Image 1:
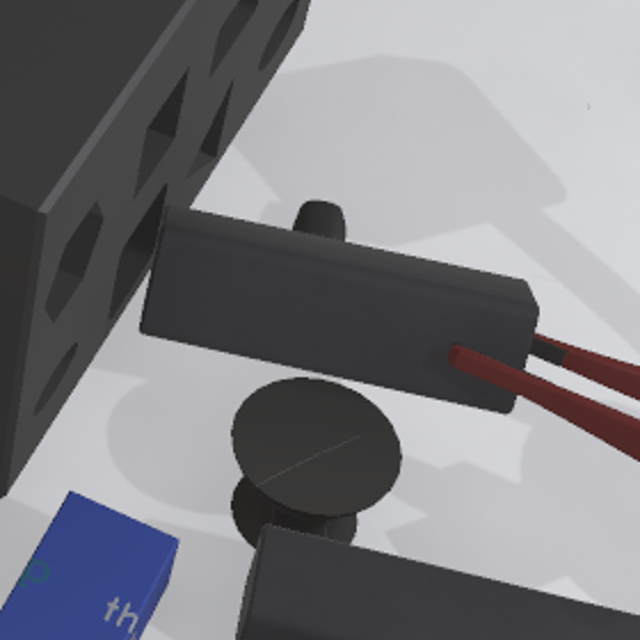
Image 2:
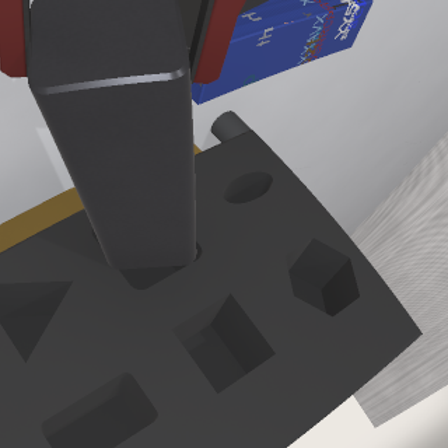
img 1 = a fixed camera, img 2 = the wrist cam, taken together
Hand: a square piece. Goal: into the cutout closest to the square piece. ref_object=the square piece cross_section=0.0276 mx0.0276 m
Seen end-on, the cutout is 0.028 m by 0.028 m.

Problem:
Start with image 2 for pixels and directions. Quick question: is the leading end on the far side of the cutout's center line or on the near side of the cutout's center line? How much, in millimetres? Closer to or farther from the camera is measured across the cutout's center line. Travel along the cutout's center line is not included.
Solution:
Far side, 2 mm
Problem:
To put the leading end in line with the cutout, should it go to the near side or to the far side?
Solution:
Near side
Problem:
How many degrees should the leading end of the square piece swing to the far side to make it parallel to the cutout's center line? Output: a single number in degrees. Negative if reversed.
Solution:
-11
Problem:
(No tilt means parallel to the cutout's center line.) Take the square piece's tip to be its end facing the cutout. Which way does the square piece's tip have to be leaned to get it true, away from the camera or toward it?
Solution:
Toward
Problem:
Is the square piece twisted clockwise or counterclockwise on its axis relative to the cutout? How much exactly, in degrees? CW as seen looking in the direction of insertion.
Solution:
Clockwise, 33°
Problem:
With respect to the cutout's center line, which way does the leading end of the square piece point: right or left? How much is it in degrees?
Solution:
Right, 11°
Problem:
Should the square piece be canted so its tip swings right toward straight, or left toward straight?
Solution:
Left
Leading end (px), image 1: (151, 267)
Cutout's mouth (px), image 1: (137, 252)
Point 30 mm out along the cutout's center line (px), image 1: (252, 301)
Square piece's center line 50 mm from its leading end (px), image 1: (358, 312)
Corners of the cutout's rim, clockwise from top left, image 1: (169, 176), (153, 253), (106, 327), (120, 251)
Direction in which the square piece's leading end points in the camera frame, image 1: [-0.97, -0.21, 0.12]
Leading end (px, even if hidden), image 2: (150, 227)
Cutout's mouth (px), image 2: (147, 240)
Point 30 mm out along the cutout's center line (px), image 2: (162, 184)
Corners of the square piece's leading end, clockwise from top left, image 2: (107, 195), (187, 189), (194, 263), (110, 268)
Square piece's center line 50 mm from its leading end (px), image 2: (131, 140)
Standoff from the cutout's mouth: 5 mm
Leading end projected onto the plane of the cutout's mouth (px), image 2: (147, 235)
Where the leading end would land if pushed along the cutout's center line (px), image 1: (134, 260)
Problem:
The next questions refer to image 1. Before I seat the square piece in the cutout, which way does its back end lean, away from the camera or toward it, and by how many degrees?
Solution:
Away from the camera, by 11 degrees.
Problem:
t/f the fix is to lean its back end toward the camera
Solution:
true
